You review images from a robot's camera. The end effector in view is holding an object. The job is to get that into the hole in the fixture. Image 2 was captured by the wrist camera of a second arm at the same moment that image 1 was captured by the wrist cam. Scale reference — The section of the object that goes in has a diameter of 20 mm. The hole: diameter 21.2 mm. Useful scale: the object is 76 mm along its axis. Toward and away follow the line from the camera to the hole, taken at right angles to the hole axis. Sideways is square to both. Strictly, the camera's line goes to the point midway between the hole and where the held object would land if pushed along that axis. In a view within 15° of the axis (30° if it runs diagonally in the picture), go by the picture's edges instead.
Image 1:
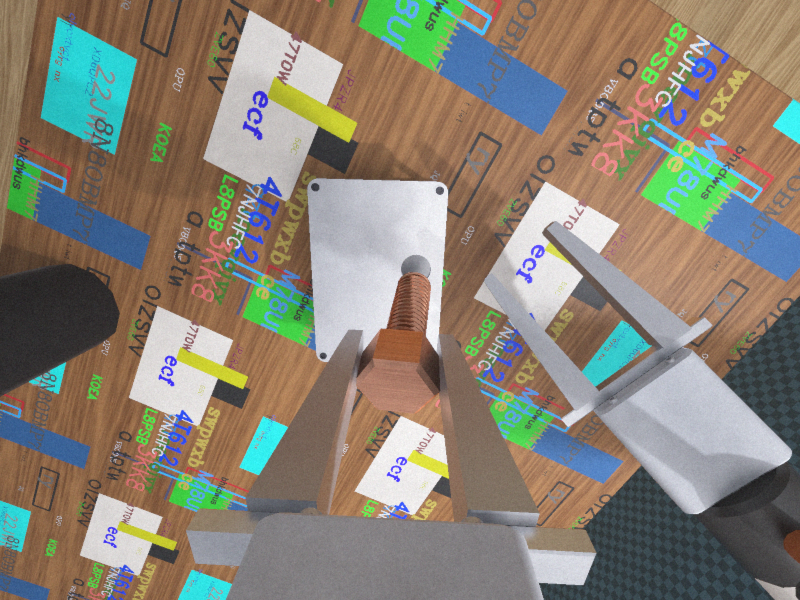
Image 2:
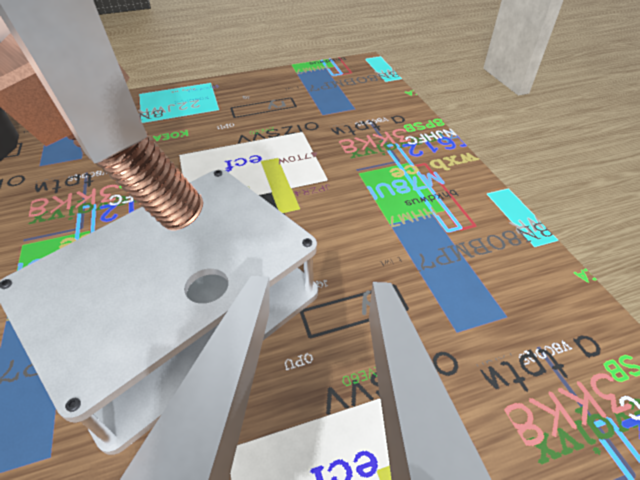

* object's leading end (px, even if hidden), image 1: [414, 285]
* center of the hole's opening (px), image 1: [415, 269]
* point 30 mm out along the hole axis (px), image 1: [416, 280]
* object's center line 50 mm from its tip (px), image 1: [403, 346]
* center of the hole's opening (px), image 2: [206, 285]
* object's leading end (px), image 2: [182, 211]
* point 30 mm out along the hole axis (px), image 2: [192, 243]
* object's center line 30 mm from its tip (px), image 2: [134, 161]
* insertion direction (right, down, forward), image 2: [0.01, 0.69, 0.73]
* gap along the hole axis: 46.4 mm
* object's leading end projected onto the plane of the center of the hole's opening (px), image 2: [206, 281]
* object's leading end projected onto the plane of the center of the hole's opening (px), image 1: [413, 267]
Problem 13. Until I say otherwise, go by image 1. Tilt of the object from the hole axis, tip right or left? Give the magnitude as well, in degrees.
right, 6.5 degrees
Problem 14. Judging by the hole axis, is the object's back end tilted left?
yes
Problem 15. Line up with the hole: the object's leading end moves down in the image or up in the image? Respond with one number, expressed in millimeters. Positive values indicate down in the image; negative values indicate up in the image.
1.2
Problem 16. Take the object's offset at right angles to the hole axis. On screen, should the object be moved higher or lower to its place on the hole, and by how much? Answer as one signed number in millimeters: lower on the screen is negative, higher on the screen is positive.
-1.2 mm
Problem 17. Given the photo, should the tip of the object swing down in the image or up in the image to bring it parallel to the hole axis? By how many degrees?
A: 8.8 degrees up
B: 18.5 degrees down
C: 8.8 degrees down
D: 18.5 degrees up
B
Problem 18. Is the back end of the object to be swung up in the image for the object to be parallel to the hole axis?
yes
